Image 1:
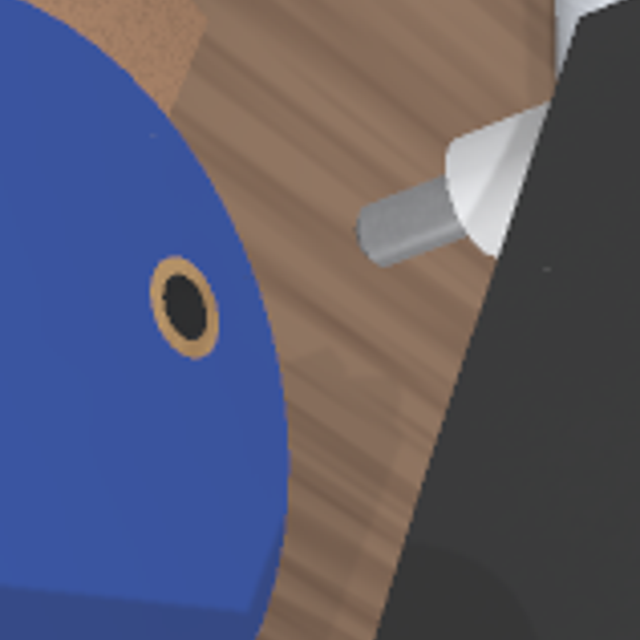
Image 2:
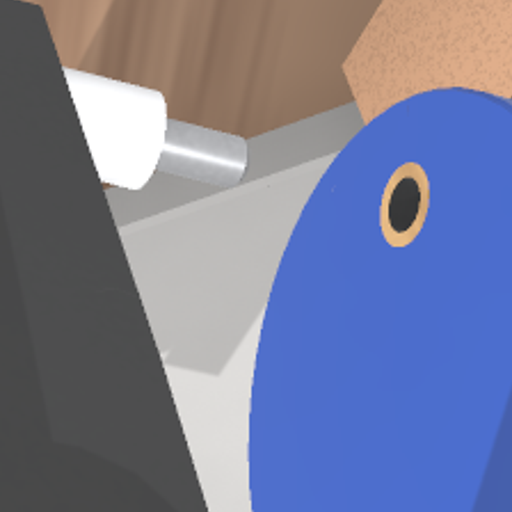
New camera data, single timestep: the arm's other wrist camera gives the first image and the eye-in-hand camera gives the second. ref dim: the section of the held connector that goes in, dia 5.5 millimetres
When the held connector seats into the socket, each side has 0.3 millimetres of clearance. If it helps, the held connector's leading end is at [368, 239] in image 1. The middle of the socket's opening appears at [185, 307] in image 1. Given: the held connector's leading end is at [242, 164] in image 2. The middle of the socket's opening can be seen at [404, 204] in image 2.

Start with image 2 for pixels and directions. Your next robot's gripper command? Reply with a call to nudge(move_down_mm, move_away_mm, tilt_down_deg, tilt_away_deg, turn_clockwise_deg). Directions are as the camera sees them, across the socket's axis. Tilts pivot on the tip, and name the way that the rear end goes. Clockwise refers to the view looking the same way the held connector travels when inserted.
nudge(0.0, 0.2, 0, 0, 0)
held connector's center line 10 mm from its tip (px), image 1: [468, 200]
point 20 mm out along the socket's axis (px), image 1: [376, 233]
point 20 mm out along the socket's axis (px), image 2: [234, 162]
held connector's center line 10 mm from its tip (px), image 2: [153, 142]
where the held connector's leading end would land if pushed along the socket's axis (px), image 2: [405, 205]
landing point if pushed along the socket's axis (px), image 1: [185, 309]
